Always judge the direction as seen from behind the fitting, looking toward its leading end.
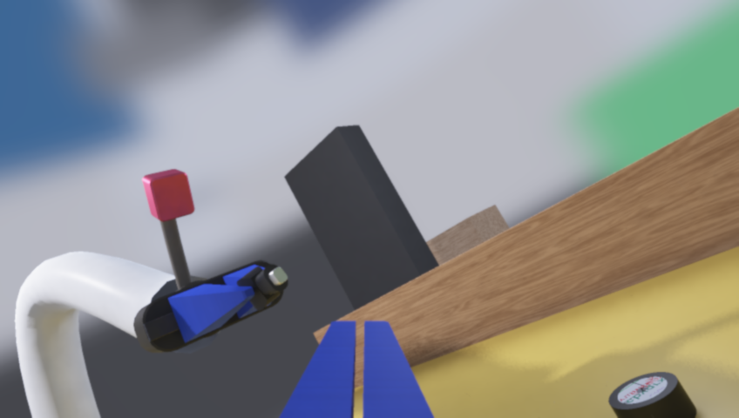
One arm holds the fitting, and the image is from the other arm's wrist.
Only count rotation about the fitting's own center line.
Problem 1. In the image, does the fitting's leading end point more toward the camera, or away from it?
toward

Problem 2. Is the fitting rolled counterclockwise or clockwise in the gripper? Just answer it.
clockwise

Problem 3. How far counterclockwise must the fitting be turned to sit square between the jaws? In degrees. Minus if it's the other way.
15.2
